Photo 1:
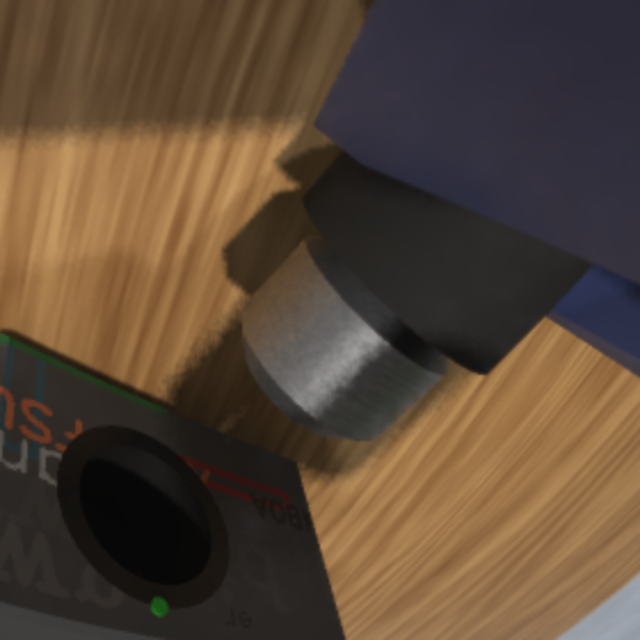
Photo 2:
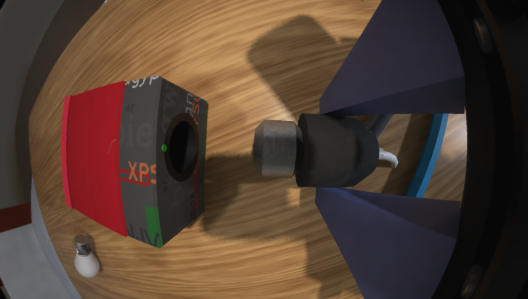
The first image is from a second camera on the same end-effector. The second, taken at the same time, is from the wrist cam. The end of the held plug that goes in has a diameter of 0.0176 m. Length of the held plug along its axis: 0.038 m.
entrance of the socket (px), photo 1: (148, 513)
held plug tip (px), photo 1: (295, 386)
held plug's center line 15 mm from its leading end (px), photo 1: (407, 273)
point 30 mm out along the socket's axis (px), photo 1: (342, 356)
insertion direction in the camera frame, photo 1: [-0.65, 0.69, 0.32]
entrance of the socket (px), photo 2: (184, 147)
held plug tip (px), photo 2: (254, 147)
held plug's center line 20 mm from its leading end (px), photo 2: (318, 150)
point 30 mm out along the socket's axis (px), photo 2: (272, 152)
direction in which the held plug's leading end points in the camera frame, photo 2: [-1.00, -0.05, 0.03]
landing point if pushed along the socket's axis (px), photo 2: (184, 144)
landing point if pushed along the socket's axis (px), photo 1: (141, 510)
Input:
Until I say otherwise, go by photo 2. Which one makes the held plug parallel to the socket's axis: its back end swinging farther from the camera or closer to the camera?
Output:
closer
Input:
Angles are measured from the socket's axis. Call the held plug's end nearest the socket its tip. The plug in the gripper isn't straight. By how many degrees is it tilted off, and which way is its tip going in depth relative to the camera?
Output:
5.0°, tip toward the camera
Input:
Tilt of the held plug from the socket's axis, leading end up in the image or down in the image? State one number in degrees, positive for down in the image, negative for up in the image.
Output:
0.5
